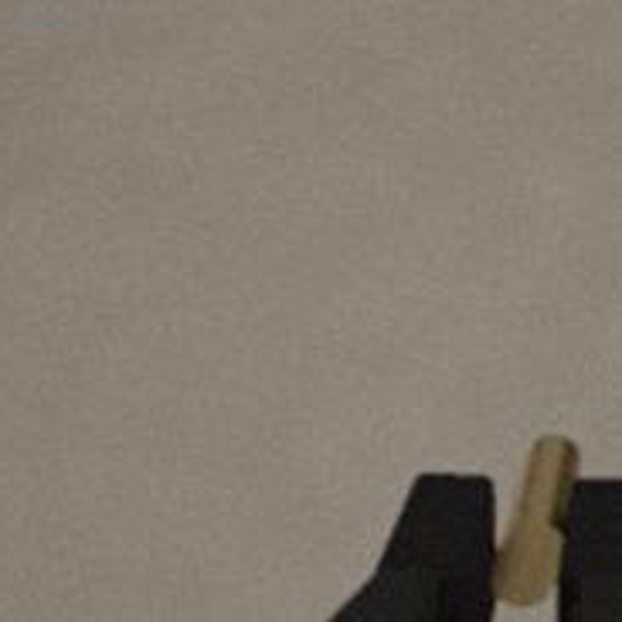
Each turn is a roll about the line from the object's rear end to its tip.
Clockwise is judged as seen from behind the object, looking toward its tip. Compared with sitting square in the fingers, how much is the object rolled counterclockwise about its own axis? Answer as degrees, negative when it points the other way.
-22.8
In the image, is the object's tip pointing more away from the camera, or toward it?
away
